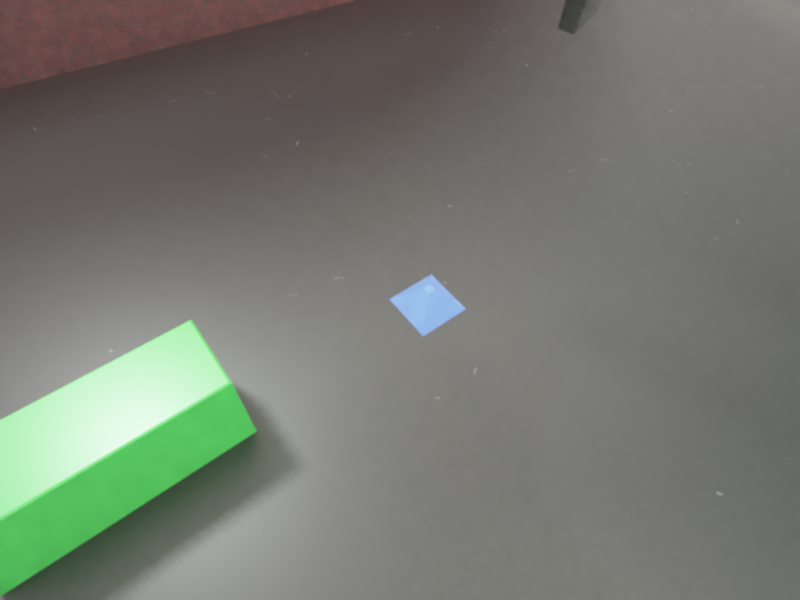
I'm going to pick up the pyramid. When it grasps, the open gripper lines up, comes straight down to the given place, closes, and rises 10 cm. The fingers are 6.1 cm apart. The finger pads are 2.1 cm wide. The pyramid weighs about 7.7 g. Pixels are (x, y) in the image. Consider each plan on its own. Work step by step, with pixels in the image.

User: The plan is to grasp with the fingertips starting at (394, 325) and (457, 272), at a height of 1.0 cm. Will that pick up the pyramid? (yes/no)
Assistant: Way in: clear.
The fingers overlap it by 0.7 cm from their tips.
They meet a corner or a slope.
That's too steep for friction to hold.
Answer: no

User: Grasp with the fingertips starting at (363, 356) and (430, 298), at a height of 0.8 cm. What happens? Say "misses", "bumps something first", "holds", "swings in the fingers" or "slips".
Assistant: Way in: a finger hits the pyramid at (427, 285).
Answer: bumps something first
